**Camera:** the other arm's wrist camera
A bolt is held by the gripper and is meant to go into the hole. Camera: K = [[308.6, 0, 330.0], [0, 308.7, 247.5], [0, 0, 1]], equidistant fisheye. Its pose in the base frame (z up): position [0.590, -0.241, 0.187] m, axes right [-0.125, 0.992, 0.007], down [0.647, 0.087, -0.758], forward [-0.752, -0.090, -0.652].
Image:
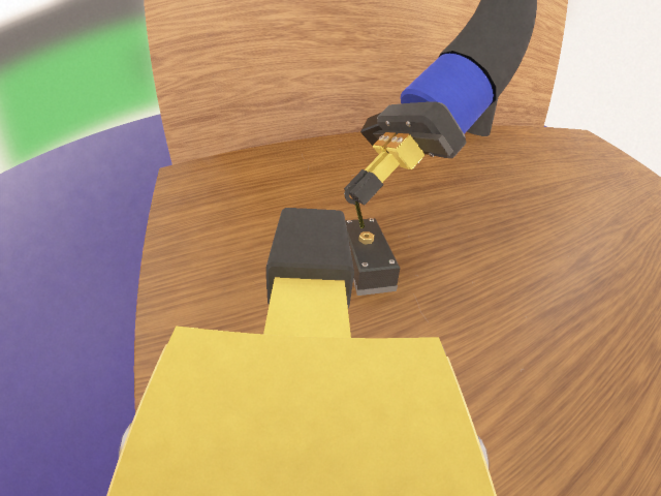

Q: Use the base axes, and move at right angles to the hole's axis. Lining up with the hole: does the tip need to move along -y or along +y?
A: +y
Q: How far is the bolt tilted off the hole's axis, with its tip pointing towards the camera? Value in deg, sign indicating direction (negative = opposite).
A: 6.9
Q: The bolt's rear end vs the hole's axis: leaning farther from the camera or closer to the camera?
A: Farther
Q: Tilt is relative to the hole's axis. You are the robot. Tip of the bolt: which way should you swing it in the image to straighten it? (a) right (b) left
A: b
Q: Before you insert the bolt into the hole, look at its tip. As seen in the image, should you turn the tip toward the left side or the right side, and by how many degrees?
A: The left side, 15.5 degrees
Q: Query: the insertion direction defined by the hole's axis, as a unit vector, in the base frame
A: [0.08, 0.02, -1.00]
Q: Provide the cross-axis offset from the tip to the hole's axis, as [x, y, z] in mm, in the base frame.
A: [7.8, 4.0, 0.7]
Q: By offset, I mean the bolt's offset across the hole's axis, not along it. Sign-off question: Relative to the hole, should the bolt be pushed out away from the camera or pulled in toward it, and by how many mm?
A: In toward the camera, 7.8 mm
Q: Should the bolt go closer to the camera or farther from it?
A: Closer
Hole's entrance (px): (366,235)
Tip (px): (362,227)
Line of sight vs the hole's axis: 56.3°
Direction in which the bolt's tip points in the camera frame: [0.25, 0.86, 0.44]
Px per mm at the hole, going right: 1.2
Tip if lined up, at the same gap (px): (367,232)
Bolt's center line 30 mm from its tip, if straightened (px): (364,195)
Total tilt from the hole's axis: 17.0°
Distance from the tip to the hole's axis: 8.8 mm
